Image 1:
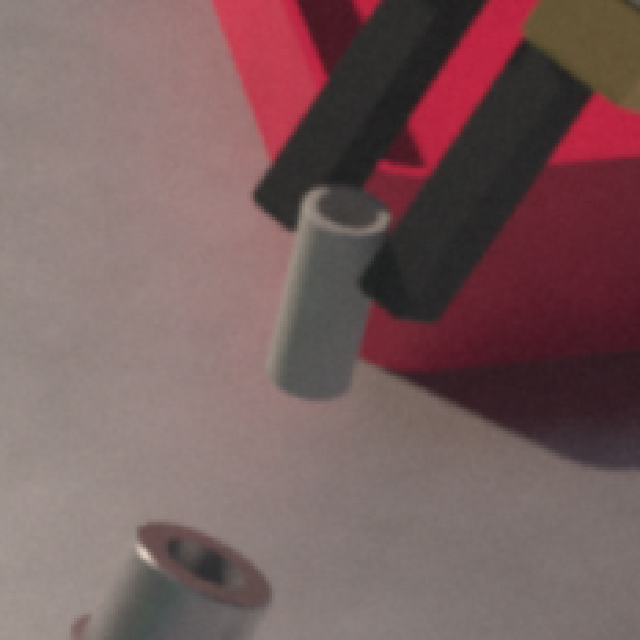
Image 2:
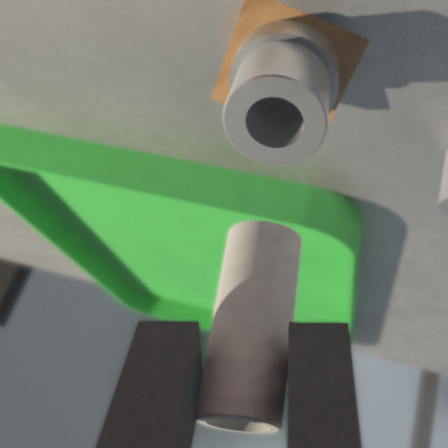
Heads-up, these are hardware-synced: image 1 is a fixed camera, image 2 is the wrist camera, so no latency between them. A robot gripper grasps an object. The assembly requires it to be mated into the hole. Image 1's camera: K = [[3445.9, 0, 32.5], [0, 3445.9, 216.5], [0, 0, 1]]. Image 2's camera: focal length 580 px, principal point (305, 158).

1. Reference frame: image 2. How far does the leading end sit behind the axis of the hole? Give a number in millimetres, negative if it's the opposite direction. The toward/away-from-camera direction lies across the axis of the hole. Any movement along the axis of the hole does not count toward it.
2
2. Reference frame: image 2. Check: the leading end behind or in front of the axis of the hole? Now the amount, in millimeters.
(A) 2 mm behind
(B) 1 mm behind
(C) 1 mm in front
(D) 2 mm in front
A
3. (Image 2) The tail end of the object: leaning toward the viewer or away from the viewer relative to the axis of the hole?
Away
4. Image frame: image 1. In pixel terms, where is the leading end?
(308, 373)
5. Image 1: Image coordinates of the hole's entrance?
(204, 563)
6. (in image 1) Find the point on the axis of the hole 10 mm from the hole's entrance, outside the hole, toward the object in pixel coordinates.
(232, 507)
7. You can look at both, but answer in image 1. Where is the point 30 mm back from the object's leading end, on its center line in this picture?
(348, 210)
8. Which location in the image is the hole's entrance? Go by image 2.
(274, 123)
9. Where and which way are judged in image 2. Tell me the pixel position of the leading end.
(265, 238)
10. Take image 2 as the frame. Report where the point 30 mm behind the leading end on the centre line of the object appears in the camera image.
(238, 425)
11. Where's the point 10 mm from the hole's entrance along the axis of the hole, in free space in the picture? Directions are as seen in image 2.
(269, 147)
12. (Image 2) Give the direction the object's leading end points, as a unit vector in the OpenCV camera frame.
[0.09, -0.82, 0.56]
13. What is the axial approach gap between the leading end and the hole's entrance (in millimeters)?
35 mm
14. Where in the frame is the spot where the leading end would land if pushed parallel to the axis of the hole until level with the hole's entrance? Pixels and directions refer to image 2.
(285, 133)
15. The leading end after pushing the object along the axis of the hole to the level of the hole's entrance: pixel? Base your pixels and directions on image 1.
(207, 573)
